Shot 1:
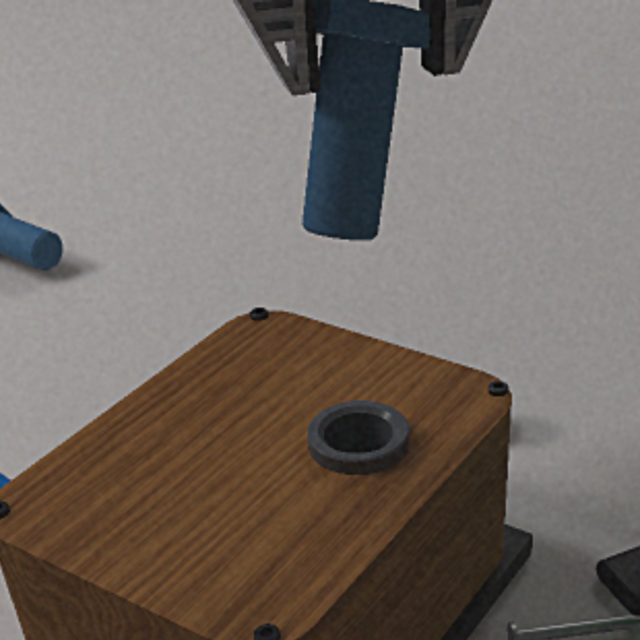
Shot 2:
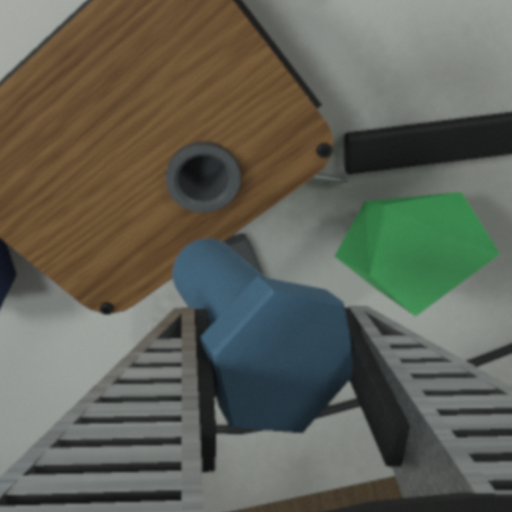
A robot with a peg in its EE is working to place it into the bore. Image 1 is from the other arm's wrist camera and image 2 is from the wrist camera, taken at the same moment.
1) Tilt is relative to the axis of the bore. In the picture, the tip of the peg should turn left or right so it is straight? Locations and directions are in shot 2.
right

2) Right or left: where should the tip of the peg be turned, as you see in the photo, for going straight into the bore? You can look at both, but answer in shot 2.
right

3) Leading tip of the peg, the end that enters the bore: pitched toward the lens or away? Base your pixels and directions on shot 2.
Away

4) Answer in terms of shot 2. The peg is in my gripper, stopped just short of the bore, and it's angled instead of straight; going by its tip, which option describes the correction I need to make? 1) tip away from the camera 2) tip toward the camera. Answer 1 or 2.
2

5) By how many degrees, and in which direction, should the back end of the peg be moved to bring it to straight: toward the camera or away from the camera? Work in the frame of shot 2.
15°, away from the camera

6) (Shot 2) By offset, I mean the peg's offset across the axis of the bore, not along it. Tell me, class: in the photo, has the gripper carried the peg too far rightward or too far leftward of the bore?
It has carried it too far leftward.

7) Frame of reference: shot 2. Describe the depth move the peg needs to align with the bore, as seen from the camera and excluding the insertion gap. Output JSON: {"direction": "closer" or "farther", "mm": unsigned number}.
{"direction": "farther", "mm": 0.9}

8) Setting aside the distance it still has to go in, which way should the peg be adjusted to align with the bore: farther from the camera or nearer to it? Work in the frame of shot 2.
Farther
